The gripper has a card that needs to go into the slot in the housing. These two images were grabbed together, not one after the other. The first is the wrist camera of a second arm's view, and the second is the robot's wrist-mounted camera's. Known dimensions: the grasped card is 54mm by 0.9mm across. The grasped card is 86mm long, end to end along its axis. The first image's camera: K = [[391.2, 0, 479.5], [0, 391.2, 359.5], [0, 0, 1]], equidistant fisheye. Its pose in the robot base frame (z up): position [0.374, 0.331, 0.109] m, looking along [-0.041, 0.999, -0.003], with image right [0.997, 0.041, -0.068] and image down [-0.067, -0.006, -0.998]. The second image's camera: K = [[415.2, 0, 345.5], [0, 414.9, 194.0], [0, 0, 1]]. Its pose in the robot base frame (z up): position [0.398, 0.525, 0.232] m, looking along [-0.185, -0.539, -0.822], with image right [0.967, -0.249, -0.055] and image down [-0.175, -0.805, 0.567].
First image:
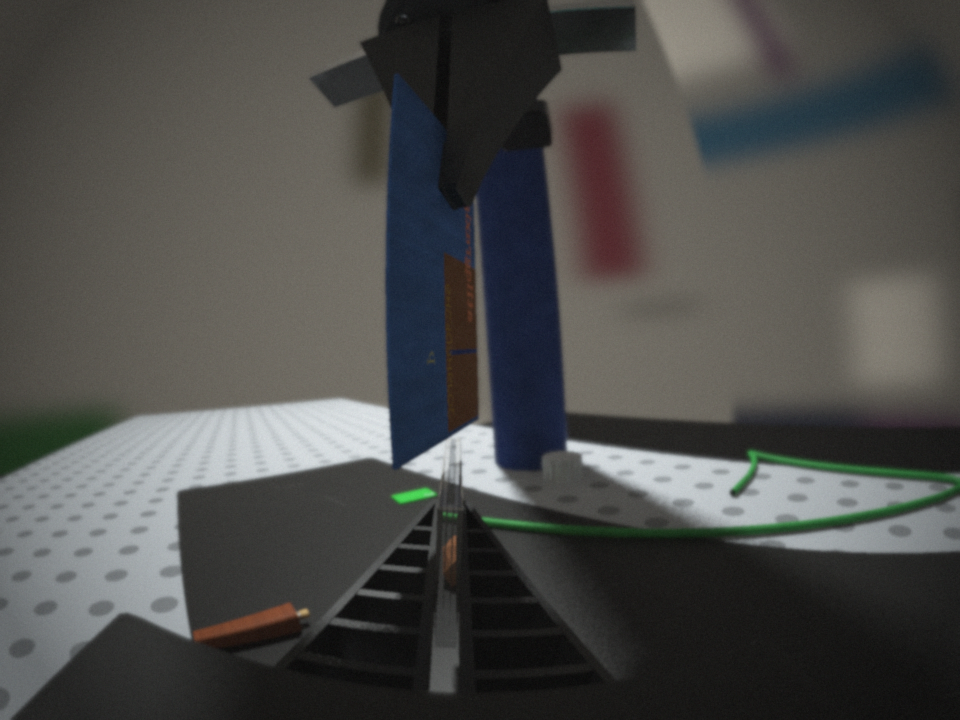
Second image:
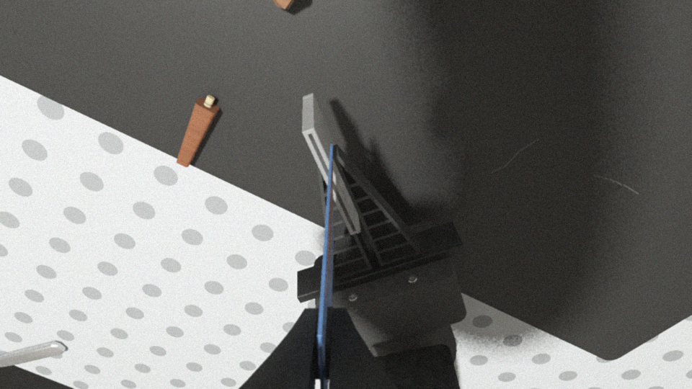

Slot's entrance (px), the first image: [452, 463]
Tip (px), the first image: [446, 439]
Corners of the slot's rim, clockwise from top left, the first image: [451, 439], [456, 439], [454, 503], [446, 502]
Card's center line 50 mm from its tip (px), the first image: [441, 244]
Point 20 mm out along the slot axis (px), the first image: [456, 389]
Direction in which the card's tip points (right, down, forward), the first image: [0.02, 1.00, 0.04]
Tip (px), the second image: [332, 200]
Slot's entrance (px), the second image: [334, 186]
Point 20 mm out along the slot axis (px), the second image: [336, 214]
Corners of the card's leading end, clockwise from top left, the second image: [330, 147], [332, 147], [333, 244], [331, 244]
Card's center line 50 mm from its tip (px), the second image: [327, 291]
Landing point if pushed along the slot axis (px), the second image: [331, 191]
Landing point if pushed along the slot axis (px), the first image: [445, 465]
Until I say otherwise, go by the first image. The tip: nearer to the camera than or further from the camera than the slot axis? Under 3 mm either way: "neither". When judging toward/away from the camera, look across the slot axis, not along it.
neither
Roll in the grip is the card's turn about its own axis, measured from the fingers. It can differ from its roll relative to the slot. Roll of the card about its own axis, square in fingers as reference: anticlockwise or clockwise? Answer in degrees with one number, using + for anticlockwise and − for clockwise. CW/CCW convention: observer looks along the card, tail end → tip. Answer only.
-0.6
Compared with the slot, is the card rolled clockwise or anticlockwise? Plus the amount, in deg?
Clockwise, 20.5 deg
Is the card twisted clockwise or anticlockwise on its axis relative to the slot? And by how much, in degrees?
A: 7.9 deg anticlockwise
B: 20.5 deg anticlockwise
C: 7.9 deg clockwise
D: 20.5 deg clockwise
D
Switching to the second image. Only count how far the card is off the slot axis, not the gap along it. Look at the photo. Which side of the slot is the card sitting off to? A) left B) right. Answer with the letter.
A
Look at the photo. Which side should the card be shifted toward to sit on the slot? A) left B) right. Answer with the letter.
B
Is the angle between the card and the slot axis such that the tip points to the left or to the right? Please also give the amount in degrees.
Right, 4.6 deg
